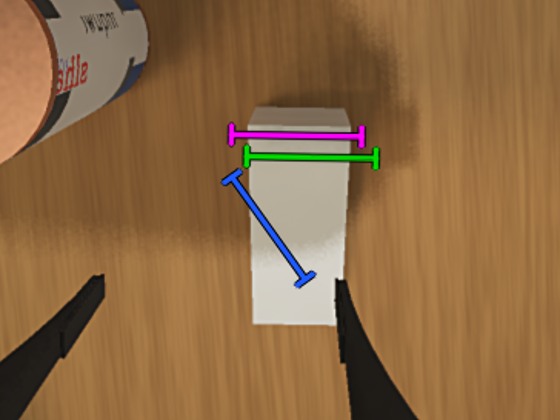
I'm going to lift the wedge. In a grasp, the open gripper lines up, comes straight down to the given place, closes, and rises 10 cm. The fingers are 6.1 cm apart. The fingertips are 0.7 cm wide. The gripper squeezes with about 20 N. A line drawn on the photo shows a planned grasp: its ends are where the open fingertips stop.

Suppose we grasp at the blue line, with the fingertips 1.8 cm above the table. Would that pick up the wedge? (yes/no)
no
